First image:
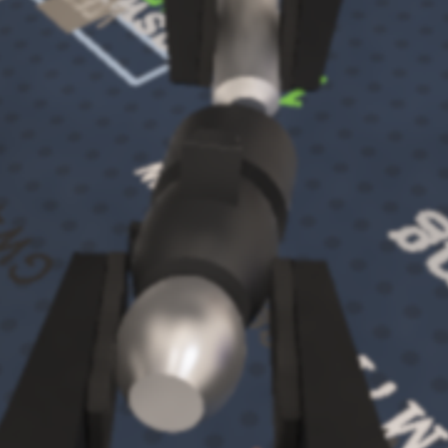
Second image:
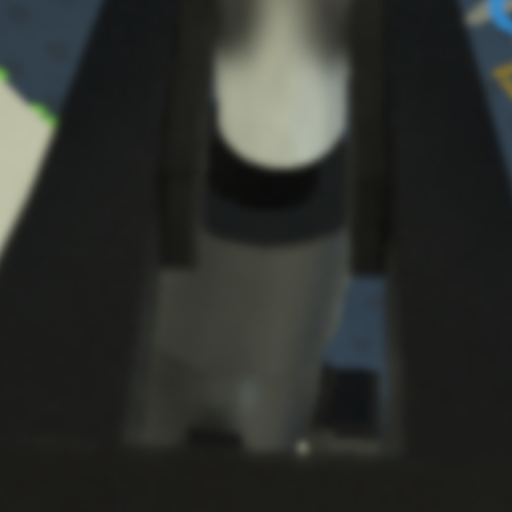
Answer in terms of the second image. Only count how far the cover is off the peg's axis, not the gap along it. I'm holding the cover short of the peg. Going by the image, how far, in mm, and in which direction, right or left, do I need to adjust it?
1.8 mm, right
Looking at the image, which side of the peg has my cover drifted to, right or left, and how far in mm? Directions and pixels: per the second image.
Left, 1.8 mm
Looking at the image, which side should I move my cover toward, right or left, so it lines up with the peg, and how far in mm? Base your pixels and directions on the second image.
Right, 1.8 mm
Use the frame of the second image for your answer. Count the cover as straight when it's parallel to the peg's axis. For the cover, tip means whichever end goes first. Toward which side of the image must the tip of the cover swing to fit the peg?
Left
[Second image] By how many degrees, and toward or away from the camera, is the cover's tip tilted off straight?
17.2 degrees, away from the camera.
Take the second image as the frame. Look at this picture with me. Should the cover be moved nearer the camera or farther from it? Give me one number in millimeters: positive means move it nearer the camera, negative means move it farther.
+1.5 mm
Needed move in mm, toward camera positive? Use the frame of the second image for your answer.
1.5 mm
